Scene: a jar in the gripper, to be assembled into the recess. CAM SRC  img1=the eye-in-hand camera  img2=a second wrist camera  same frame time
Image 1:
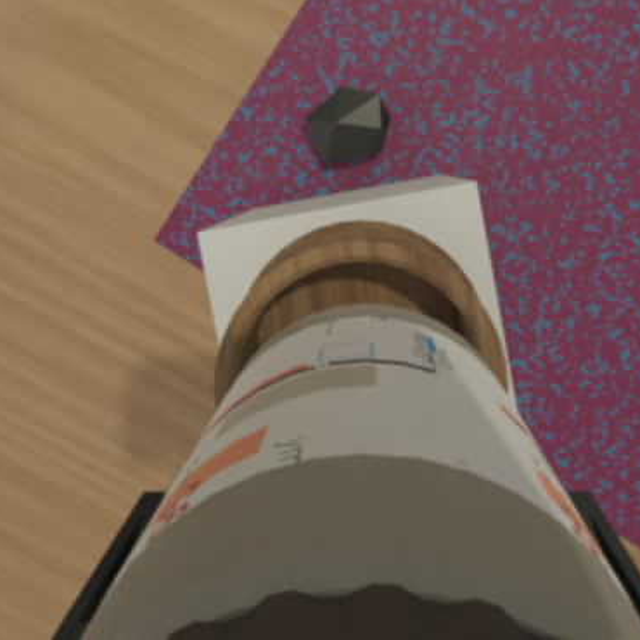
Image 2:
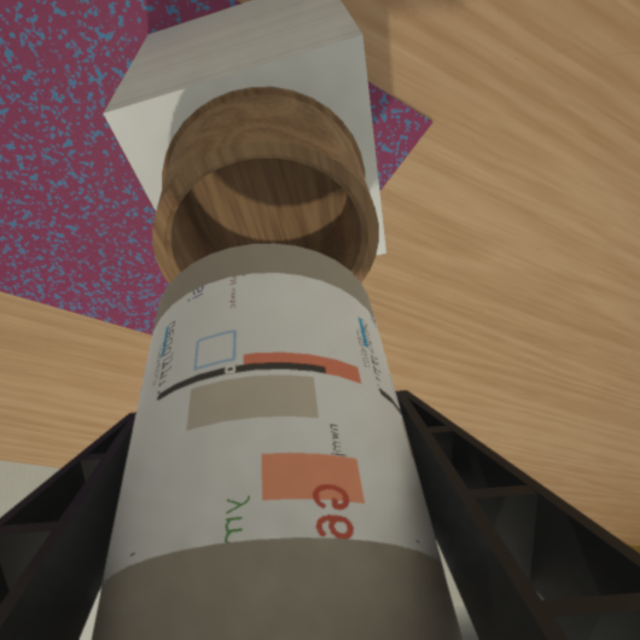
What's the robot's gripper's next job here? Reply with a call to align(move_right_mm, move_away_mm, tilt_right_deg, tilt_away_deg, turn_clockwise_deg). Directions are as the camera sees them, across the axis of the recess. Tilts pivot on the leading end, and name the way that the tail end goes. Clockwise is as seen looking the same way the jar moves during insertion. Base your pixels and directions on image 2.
align(1.6, 0.0, 0, 0, 0)
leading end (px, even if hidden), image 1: (367, 448)
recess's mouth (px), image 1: (361, 387)
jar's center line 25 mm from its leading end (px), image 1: (366, 510)
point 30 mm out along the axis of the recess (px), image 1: (360, 433)
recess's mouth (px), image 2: (267, 251)
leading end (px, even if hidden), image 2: (265, 325)
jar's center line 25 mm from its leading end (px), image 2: (267, 392)
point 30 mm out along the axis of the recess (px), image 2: (270, 308)
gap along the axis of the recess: 37 mm
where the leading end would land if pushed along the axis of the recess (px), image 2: (262, 251)
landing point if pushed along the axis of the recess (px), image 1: (367, 388)
